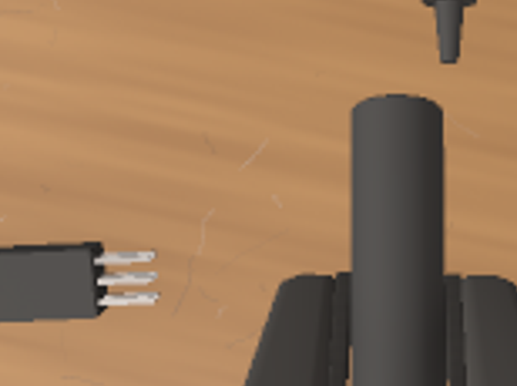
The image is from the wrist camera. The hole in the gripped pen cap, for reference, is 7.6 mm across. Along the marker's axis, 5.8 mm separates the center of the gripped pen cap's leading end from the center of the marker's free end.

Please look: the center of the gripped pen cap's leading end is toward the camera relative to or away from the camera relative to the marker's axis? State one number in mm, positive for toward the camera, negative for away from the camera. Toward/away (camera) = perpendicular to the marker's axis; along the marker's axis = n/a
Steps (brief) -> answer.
Leading end at (397, 109), marker at (449, 61)
Gap along the axis ≈ 5.8 mm
Pushed straight on, it lands at (397, 53)
Its miss has a component of 7.7 px toward the camera
Scale that way ≈ 1.83 px/mm
Offset = 7.7 / 1.83 = 4.2 mm
=> +4.2
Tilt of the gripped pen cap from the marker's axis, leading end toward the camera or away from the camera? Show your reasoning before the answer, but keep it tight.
If it were straight, the gripped pen cap would be seen about 81° from end-on
It's seen about 70° from end-on
Its rear end leans 81 - 70 = 11° toward the camera, so its leading end points away from the camera
=> away
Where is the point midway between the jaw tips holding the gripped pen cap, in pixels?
(398, 291)
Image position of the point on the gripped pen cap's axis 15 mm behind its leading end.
(398, 250)
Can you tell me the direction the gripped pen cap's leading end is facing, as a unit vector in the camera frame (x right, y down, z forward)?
[-0.01, -0.97, 0.26]
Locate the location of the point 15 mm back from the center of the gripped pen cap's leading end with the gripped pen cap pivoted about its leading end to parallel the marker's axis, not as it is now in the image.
(397, 255)
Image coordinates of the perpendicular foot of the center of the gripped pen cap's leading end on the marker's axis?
(449, 116)
